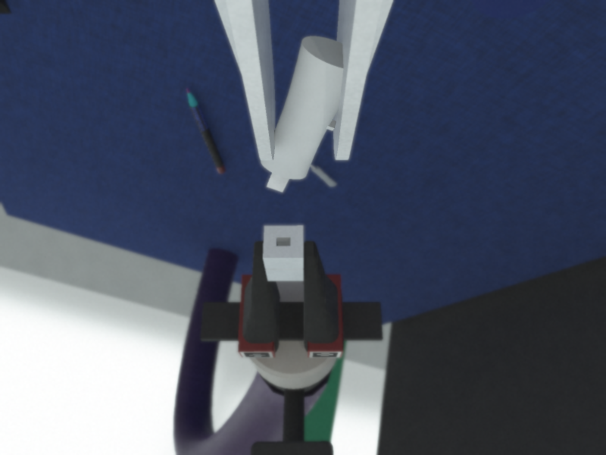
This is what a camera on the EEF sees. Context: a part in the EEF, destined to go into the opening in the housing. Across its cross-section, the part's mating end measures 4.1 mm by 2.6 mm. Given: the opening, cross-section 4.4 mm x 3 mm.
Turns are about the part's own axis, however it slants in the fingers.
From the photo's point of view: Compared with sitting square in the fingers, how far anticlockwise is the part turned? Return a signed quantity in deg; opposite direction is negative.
-13.7
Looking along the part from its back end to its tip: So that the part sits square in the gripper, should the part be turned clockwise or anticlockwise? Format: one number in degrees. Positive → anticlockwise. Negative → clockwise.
13.7
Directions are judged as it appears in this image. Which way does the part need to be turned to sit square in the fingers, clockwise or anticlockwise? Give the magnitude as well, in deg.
Anticlockwise, 13.7°
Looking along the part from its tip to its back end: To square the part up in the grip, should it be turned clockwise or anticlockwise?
Clockwise
